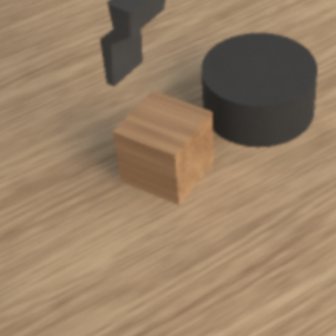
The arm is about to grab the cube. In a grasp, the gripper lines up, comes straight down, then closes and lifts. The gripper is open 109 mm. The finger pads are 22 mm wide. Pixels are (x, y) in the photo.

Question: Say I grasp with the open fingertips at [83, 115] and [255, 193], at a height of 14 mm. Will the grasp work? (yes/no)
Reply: yes
